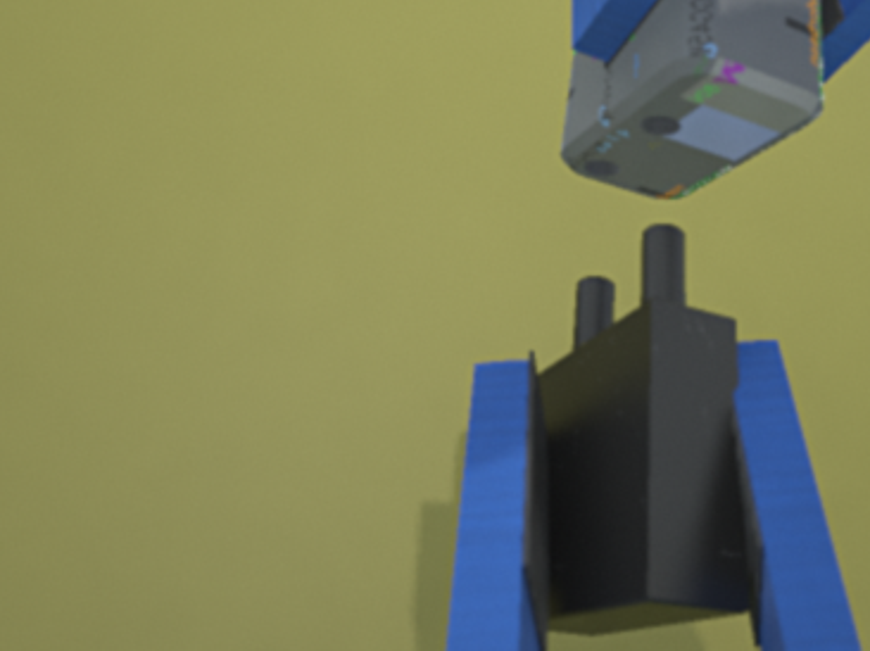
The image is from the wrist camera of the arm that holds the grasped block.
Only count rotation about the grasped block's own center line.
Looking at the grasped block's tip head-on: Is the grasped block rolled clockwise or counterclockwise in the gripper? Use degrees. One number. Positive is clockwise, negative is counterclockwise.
-31
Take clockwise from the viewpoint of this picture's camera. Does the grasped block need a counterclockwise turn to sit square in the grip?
Yes
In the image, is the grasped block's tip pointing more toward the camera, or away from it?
Away
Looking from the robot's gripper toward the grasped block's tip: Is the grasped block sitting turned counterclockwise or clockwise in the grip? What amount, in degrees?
Clockwise, 31°
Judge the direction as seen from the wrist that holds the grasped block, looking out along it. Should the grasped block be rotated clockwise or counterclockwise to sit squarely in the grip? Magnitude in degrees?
Counterclockwise, 31°
